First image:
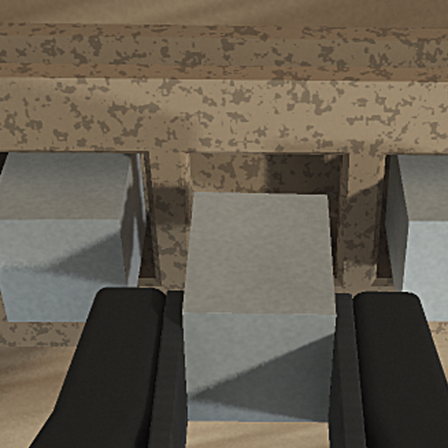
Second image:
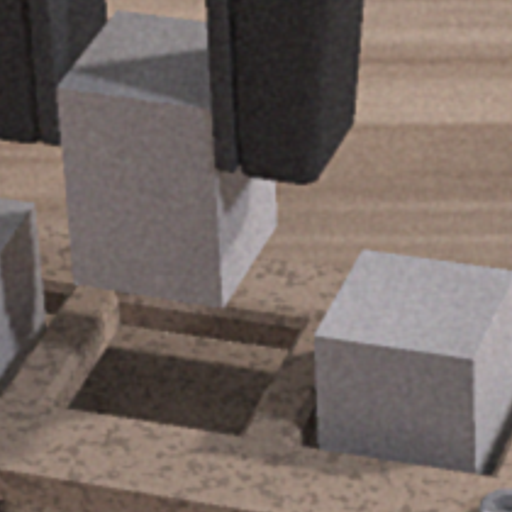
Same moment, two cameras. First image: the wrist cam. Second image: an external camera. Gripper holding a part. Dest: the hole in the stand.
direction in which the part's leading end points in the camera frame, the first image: [-0.04, -0.68, 0.74]
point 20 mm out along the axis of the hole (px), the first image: (265, 315)

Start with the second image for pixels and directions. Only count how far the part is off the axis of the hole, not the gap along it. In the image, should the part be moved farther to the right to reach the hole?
No

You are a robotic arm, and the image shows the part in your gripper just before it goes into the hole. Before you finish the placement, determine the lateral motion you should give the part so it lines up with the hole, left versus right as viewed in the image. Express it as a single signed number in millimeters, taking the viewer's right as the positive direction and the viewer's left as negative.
-0.7 mm
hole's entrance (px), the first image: (265, 222)
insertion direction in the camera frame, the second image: [0.06, 0.87, 0.50]
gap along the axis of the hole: 10.6 mm
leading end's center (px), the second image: (176, 254)

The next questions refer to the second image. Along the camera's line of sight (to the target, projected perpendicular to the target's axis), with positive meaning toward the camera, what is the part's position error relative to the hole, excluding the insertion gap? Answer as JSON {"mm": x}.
{"mm": -3.5}

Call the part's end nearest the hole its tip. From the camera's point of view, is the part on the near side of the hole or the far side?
The far side.
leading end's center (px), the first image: (260, 247)
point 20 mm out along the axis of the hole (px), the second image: (165, 194)

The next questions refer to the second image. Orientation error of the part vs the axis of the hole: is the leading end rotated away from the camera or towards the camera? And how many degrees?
away, 0.2°
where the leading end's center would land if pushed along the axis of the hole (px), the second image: (181, 341)
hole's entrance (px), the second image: (176, 361)
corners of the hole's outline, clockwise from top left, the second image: (118, 294), (300, 322), (238, 431), (48, 401)
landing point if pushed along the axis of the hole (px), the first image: (261, 200)
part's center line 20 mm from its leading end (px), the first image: (259, 352)
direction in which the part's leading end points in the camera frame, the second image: [0.06, 0.86, 0.50]

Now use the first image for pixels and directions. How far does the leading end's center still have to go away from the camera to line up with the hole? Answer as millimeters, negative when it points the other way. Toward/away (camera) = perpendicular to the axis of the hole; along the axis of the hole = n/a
3.5

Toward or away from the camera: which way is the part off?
Toward the camera
